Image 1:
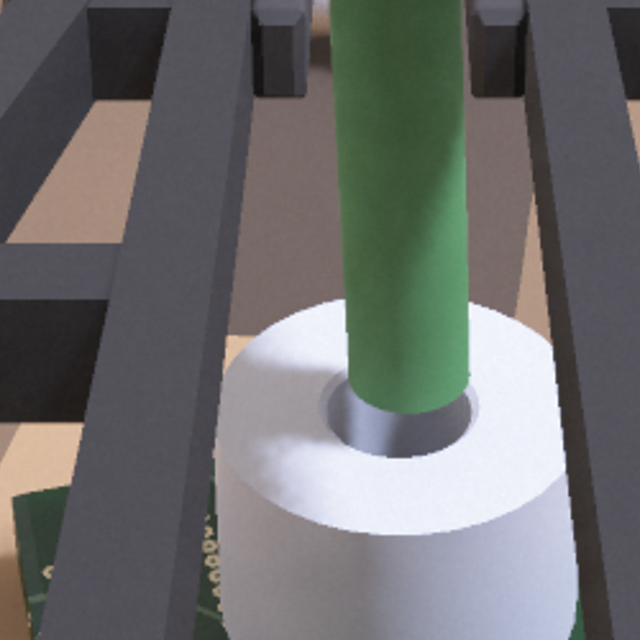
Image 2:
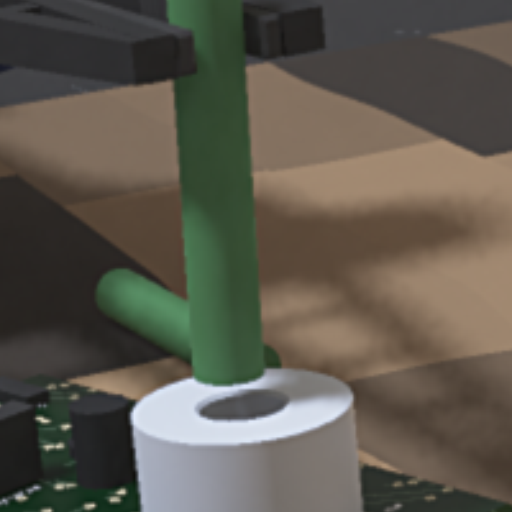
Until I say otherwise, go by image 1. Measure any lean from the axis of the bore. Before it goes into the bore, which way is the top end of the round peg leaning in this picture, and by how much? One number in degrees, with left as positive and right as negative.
2°
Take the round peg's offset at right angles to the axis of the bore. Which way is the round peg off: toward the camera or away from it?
Toward the camera, 1.0 mm.
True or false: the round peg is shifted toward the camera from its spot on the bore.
True
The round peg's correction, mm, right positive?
-0.6 mm
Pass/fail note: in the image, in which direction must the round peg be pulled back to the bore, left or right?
Left
